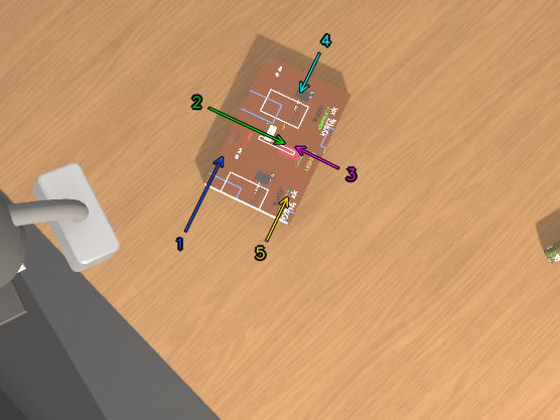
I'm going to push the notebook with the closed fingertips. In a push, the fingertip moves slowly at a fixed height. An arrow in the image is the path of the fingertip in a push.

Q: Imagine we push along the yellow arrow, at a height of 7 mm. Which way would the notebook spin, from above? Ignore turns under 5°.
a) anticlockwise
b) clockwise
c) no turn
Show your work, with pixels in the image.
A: The push goes from (266, 240) to (287, 198).
In the image, it goes mostly up.
The center of mass is at (278, 139).
The push's line passes right of the center of mass.
Pushing up, right of the center of mass, turns it counterclockwise.
Answer: a
